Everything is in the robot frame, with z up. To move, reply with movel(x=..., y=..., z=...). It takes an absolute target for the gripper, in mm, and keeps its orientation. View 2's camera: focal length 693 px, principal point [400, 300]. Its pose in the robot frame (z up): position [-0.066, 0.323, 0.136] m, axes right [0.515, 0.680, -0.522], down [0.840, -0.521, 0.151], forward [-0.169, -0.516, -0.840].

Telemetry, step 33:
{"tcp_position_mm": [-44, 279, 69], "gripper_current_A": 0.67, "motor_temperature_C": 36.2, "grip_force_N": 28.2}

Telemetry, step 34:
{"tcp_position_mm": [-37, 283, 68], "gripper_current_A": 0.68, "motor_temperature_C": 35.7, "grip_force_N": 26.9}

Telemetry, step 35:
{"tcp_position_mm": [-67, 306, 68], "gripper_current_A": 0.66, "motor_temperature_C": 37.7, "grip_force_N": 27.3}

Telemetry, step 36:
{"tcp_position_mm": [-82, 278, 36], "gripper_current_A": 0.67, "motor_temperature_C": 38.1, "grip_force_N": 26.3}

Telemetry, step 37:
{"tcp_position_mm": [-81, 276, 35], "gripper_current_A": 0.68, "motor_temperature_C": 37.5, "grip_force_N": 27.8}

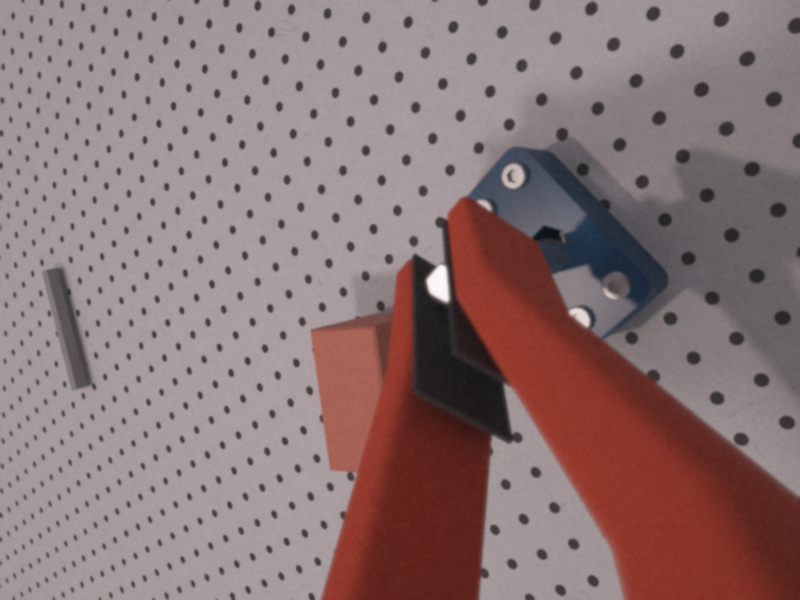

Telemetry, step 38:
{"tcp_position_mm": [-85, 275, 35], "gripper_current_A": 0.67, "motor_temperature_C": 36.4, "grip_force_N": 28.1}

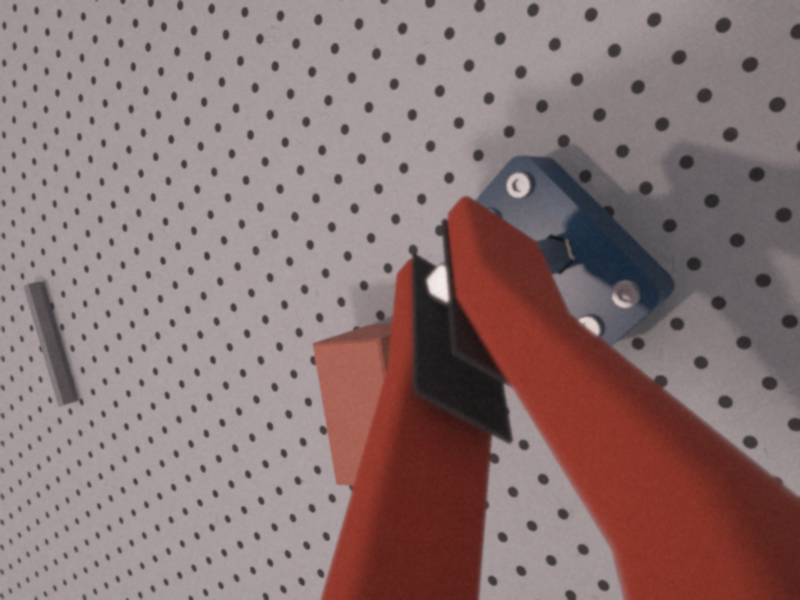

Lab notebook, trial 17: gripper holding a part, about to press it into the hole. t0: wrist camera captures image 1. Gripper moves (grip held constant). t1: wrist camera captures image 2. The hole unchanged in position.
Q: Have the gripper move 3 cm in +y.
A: movel(x=-85, y=305, z=35)
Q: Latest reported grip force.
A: 28.1 N
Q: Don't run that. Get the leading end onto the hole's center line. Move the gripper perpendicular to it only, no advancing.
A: movel(x=-85, y=275, z=35)
